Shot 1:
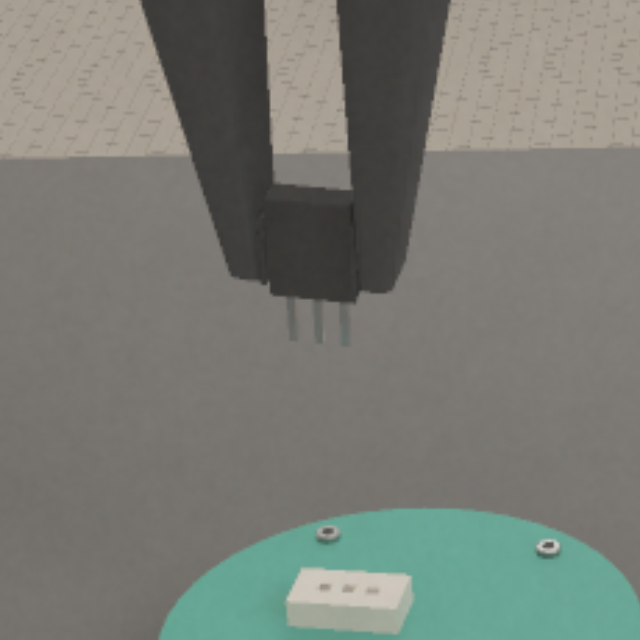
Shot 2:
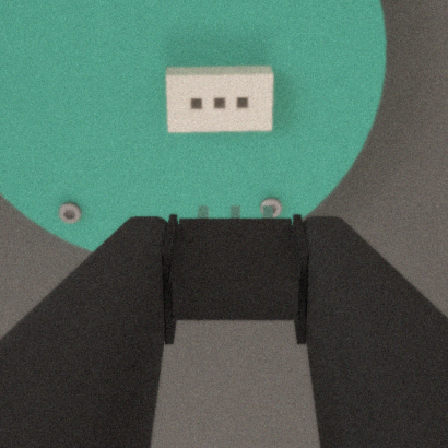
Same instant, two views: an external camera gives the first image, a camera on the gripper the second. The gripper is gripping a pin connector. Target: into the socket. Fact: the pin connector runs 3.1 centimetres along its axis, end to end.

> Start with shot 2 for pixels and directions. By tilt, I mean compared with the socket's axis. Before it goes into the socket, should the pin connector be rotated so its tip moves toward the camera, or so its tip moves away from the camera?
It should be rotated so its tip moves toward the camera.
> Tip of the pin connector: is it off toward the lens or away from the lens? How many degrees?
Away from the lens, 6°
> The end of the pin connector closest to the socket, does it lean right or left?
It leans right.
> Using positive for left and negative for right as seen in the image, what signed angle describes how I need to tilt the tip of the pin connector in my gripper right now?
3°
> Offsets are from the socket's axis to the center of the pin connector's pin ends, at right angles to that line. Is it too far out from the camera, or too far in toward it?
Too far in toward the camera, 2.4 mm.
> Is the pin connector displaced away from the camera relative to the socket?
No
